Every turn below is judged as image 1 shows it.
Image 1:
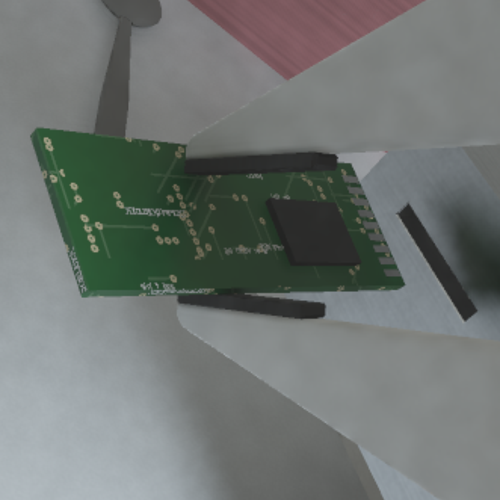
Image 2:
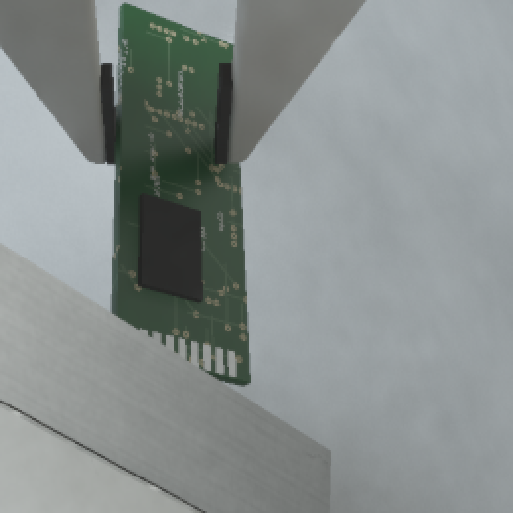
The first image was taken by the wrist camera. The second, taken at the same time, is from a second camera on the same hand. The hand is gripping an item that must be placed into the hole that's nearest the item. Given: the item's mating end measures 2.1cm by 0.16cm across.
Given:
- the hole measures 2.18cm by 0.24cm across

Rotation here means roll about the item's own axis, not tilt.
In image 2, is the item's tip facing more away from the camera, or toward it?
toward
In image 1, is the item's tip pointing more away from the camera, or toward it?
away
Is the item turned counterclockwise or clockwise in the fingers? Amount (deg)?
32° counterclockwise
